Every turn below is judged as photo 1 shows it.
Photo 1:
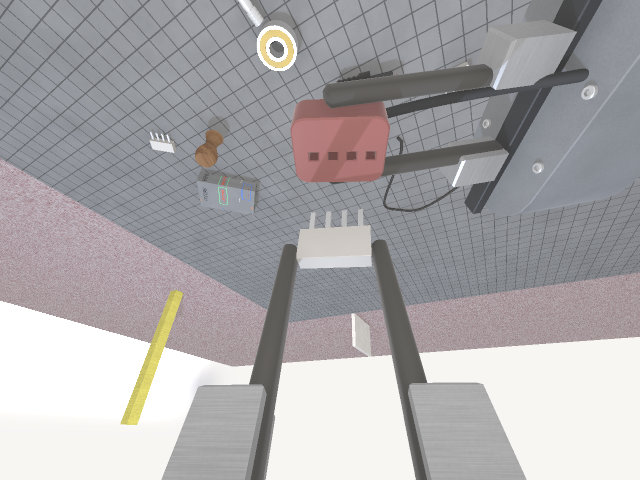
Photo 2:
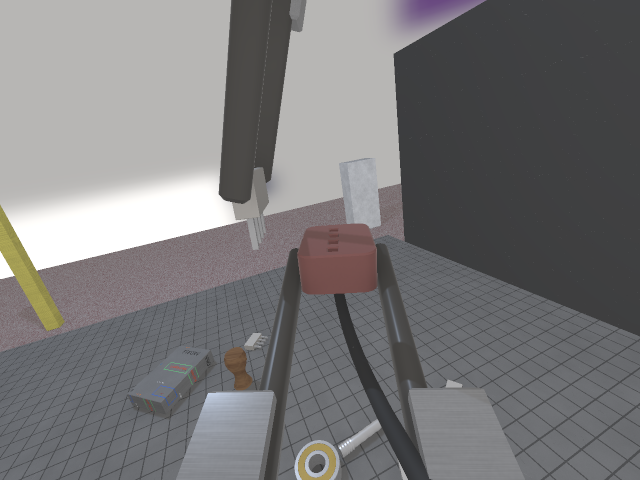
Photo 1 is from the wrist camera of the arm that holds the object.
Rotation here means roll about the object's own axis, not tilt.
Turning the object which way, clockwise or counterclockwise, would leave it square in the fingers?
clockwise
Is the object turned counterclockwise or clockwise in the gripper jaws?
counterclockwise
